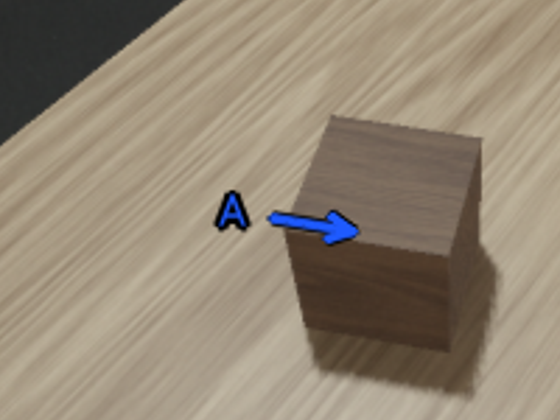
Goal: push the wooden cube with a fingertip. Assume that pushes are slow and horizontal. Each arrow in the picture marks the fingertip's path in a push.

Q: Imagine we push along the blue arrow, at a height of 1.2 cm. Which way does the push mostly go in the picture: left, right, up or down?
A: right

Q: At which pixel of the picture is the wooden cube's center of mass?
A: (391, 235)

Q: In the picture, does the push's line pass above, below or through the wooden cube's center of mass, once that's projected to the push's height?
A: Above it

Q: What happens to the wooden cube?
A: It slides, and turns clockwise by about 10° (seen from above).
